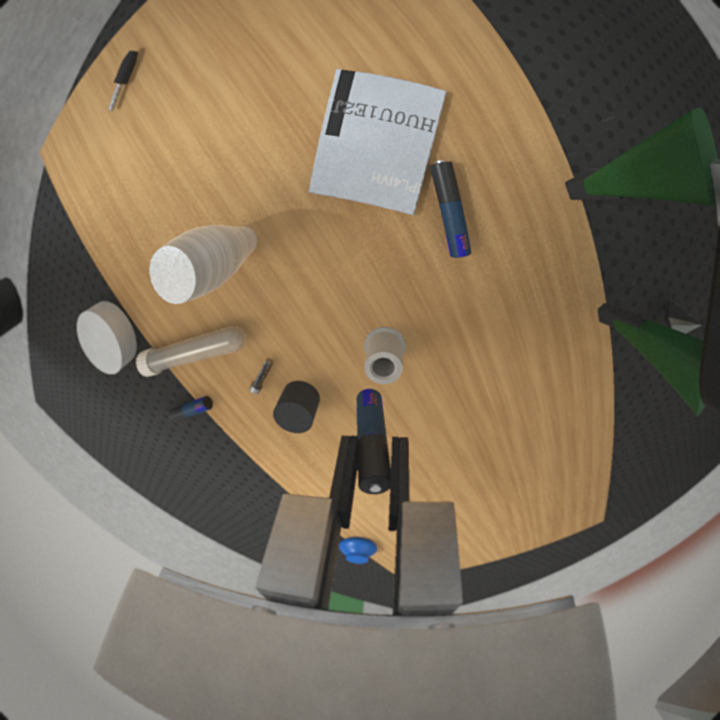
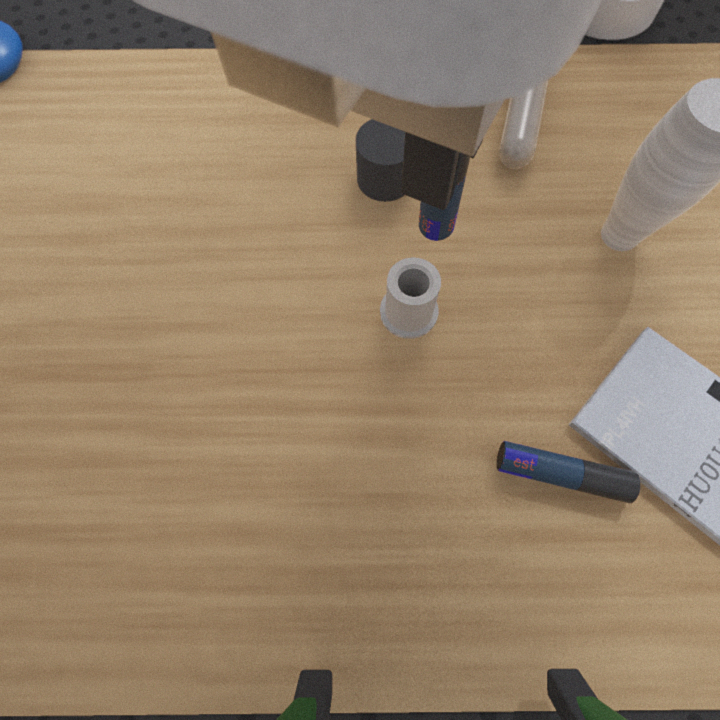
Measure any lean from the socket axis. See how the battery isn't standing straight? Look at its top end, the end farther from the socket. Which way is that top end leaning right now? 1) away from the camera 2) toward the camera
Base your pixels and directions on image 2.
2
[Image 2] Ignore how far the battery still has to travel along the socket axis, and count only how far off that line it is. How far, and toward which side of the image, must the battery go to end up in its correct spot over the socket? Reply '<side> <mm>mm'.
left 3.7mm
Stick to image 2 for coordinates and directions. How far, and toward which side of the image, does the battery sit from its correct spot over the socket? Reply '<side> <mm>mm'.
right 3.7mm
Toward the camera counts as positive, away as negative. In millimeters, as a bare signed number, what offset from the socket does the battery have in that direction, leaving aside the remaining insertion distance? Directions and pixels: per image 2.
-4.0
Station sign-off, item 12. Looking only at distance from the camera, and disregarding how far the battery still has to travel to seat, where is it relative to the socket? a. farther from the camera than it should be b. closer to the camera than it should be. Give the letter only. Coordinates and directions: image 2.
a
